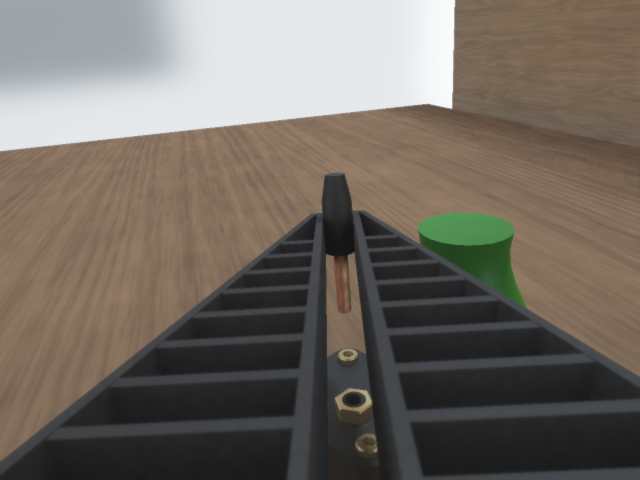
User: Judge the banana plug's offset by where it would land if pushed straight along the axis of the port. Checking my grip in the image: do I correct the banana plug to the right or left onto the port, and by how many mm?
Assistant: Right, 1.1 mm

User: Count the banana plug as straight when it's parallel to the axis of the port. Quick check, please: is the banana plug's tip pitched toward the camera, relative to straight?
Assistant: Yes

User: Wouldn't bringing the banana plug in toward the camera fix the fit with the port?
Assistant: Yes

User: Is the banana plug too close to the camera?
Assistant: No.
